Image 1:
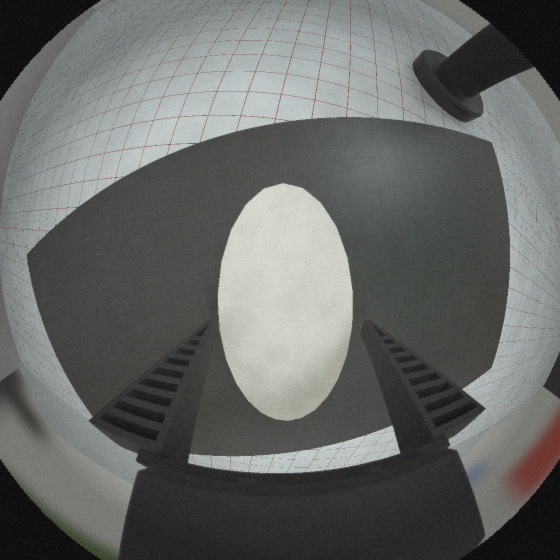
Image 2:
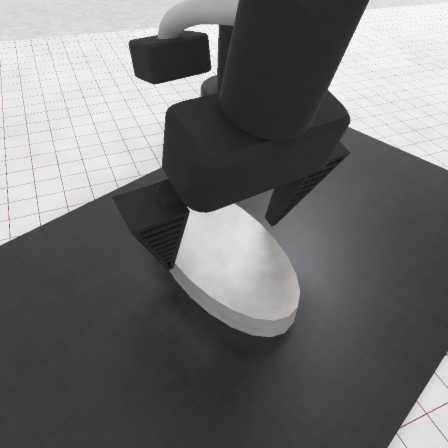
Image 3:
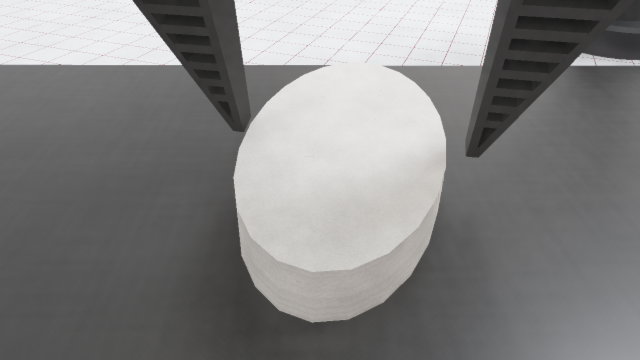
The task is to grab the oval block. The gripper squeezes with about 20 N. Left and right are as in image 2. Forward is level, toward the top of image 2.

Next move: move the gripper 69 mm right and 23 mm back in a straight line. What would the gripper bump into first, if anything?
The oval block
